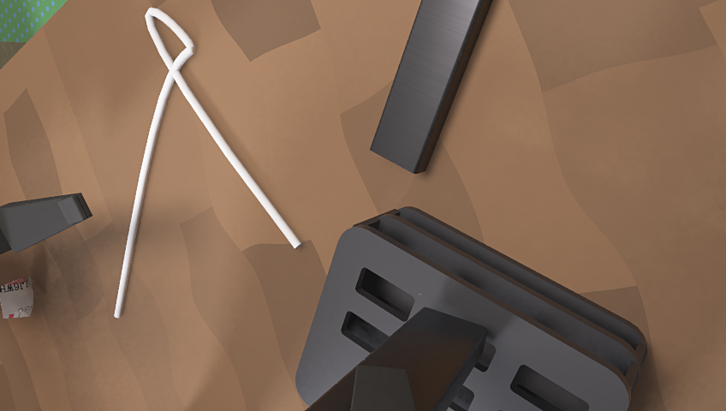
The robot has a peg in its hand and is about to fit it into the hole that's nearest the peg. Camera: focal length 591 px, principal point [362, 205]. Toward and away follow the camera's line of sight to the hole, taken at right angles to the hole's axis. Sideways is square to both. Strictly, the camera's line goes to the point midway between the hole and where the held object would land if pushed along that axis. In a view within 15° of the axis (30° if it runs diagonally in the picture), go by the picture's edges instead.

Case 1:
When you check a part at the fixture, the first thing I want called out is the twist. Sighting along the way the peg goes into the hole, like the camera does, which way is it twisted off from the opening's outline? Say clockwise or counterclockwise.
counterclockwise
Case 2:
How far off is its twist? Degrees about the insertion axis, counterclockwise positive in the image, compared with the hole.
+11
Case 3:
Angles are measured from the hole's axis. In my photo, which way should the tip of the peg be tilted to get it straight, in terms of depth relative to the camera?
Toward the camera
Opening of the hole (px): [460, 342]
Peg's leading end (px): [451, 331]
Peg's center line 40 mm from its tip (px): [415, 372]
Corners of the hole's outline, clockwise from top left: [436, 311], [497, 348], [485, 374], [426, 336]
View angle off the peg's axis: 23°
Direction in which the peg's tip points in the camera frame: [0.39, -0.11, 0.91]
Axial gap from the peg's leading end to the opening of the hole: 4.2 mm
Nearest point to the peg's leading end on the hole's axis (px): [456, 346]
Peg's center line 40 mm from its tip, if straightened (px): [395, 380]
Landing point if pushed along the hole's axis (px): [456, 327]
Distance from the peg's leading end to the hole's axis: 5.6 mm
